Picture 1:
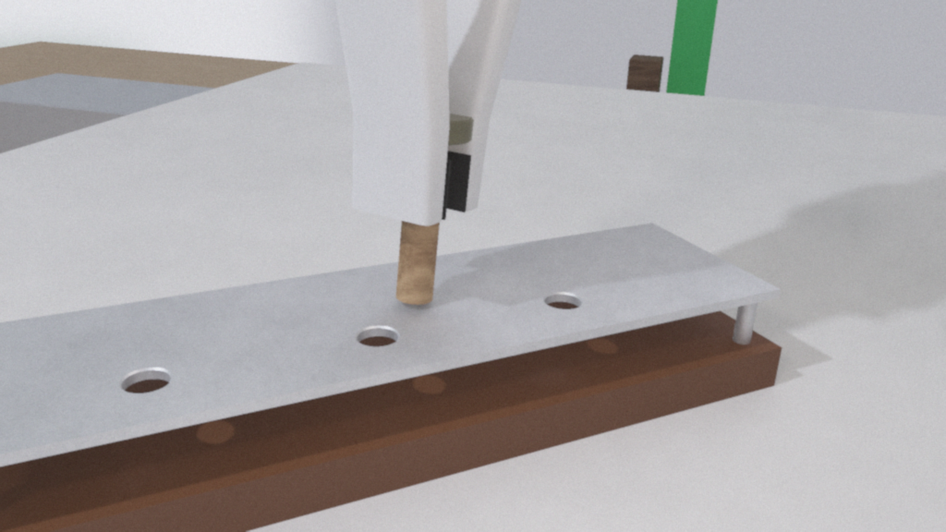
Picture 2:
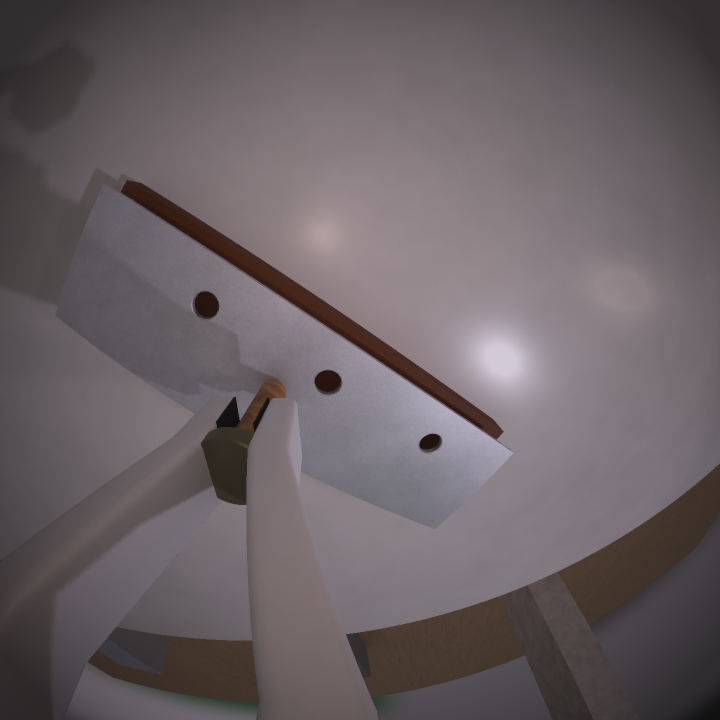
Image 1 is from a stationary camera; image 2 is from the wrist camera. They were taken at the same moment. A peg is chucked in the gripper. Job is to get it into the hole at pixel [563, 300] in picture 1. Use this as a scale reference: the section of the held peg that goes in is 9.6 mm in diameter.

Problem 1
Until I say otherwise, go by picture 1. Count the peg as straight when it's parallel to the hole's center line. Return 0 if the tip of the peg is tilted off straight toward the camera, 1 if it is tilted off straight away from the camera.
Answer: 0

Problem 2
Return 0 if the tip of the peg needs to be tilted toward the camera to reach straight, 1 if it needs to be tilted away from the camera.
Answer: 1

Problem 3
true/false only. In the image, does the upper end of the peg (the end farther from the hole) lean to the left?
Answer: false

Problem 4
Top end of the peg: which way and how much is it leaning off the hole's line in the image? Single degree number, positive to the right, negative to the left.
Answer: 4°

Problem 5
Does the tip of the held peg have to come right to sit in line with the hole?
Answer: yes

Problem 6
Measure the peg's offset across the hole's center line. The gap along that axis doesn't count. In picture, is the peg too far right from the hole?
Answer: No

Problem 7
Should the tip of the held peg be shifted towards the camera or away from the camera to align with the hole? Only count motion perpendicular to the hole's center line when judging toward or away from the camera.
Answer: away

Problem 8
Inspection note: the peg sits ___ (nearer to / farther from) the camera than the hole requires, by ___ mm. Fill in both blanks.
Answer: Nearer to, 5.5 mm
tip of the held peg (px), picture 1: [414, 297]
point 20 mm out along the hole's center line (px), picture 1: [568, 229]
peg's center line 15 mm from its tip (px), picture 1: [418, 242]
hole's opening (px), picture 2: [204, 305]
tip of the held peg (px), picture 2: [273, 392]
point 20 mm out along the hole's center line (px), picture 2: [183, 320]
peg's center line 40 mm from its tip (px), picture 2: [239, 457]
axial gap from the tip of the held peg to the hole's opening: 1.5 mm
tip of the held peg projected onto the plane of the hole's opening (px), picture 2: [273, 390]
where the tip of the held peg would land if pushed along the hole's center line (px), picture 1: [414, 303]
